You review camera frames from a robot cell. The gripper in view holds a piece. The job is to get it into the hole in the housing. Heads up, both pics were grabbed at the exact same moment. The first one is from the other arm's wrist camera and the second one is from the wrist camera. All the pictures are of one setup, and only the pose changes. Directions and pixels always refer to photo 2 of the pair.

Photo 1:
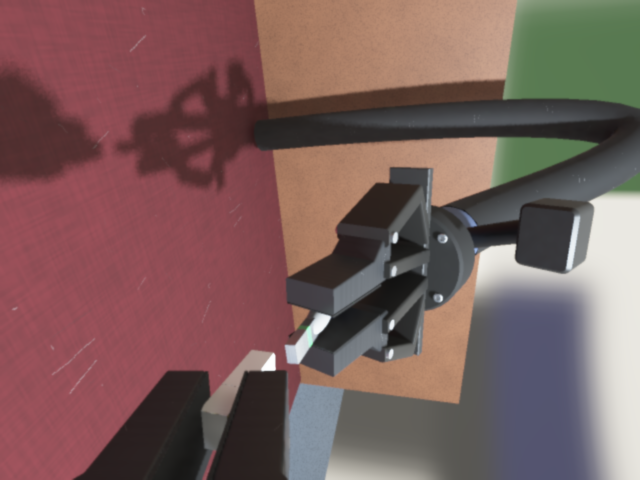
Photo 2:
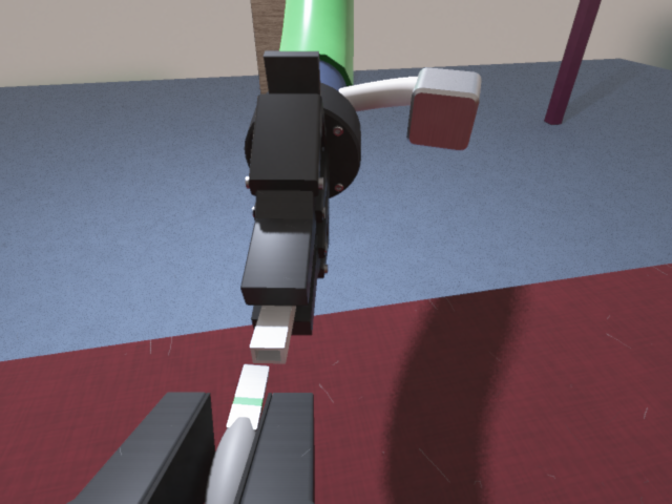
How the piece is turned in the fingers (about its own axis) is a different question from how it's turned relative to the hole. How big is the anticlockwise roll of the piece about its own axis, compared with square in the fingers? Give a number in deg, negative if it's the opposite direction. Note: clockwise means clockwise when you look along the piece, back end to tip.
-6

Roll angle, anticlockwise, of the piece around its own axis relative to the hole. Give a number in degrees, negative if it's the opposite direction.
-6

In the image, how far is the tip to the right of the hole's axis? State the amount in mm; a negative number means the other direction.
-2.2

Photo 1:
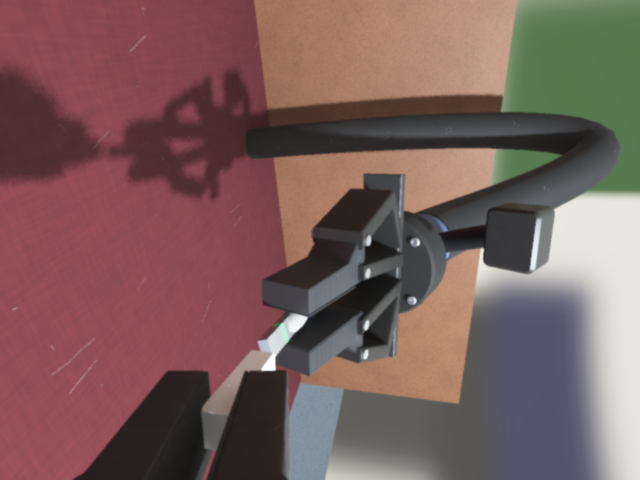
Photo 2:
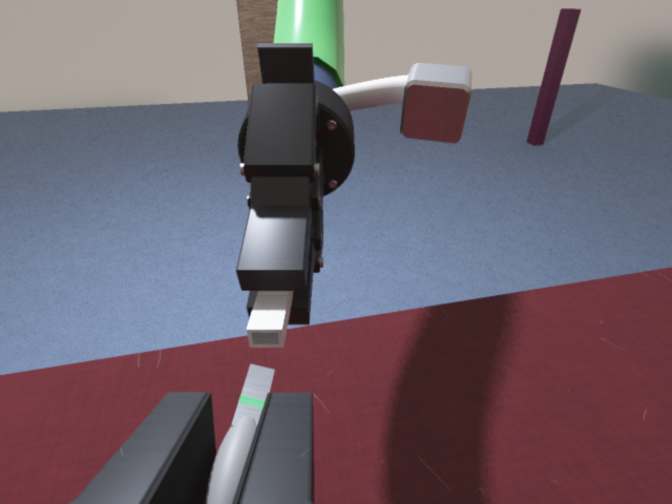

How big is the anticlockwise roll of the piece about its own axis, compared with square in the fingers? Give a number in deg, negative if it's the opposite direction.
-17

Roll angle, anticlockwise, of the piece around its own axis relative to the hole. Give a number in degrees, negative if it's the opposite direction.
-17

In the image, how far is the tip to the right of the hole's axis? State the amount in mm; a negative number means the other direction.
1.0

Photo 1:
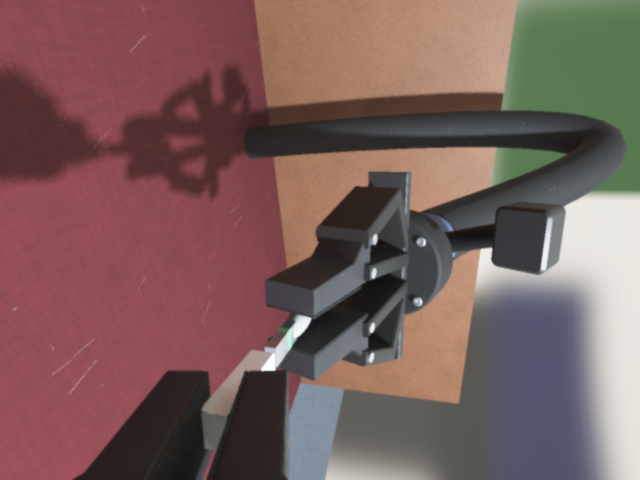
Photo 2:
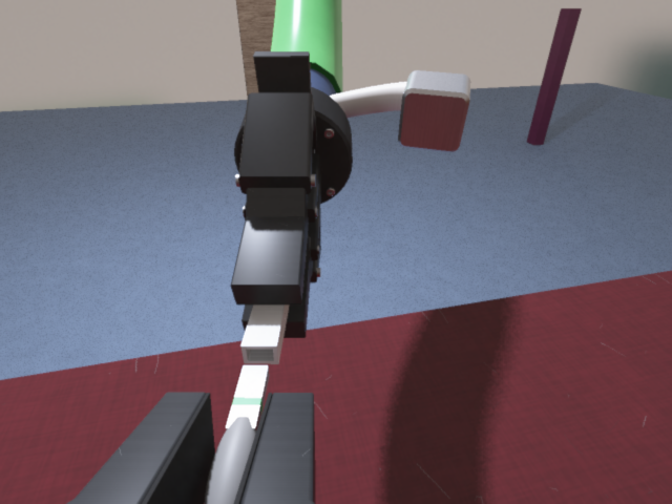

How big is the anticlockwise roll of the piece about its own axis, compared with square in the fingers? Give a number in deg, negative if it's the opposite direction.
0

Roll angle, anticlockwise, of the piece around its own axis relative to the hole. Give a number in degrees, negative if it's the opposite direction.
0

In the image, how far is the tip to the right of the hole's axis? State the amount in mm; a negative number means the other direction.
0.0
